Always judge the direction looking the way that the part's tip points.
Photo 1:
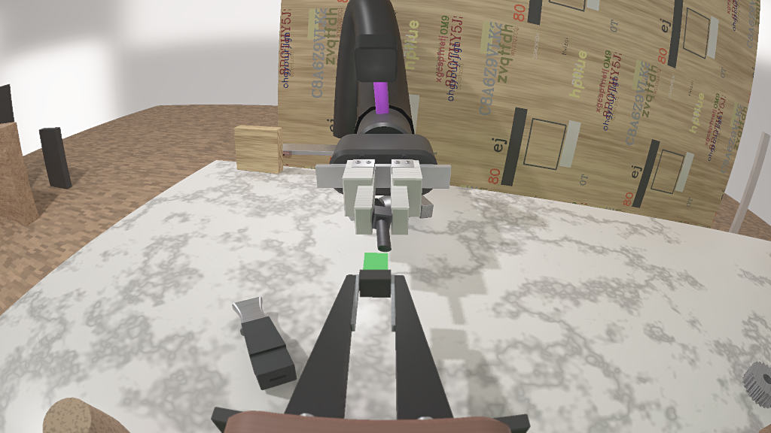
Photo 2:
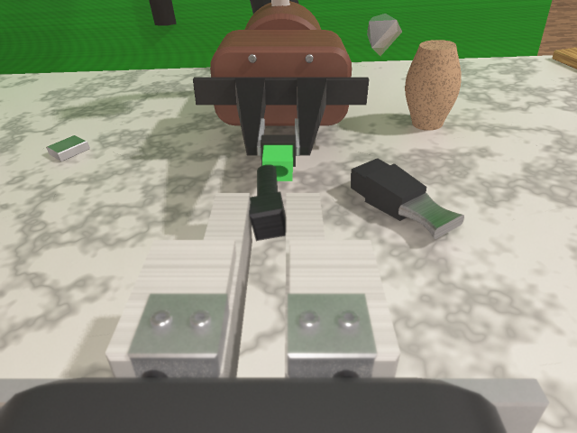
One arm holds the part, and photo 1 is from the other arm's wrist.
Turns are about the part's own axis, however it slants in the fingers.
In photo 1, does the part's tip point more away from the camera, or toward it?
toward

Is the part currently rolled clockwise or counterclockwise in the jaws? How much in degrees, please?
counterclockwise, 10 deg

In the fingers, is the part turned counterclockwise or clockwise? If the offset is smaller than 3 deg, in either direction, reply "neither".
counterclockwise
